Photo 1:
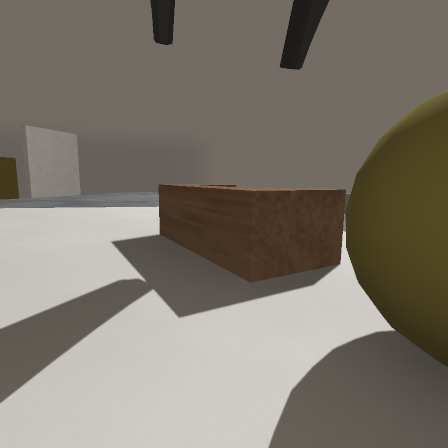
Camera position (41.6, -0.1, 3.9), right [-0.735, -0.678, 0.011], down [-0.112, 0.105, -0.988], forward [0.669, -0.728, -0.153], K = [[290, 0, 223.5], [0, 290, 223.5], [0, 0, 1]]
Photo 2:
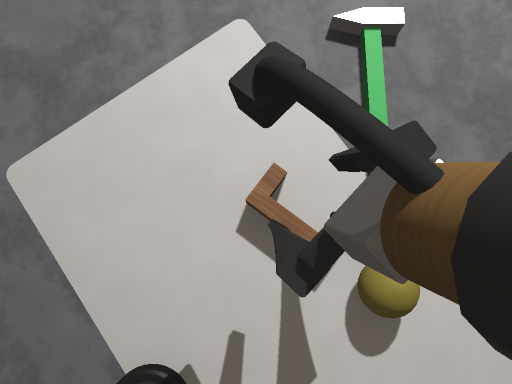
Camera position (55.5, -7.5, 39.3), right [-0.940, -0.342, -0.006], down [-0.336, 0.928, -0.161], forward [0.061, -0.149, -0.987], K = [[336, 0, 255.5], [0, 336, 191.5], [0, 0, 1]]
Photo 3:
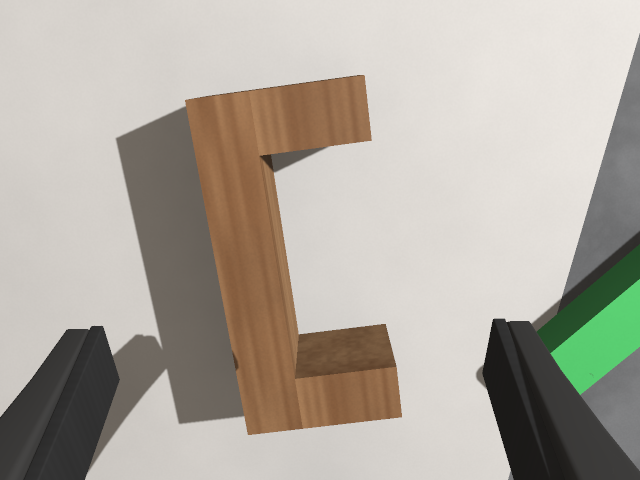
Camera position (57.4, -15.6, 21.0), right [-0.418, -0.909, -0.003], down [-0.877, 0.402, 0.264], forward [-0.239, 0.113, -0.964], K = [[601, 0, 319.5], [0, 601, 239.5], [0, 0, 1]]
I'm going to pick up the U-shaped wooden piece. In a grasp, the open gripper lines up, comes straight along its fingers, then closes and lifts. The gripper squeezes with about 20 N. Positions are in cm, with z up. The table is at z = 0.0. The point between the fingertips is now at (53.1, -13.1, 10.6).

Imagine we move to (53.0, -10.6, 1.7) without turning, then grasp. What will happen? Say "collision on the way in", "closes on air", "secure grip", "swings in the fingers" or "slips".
secure grip

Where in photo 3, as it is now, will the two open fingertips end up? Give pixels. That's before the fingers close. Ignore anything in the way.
(135, 265) and (346, 261)

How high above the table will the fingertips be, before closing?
1.7 cm
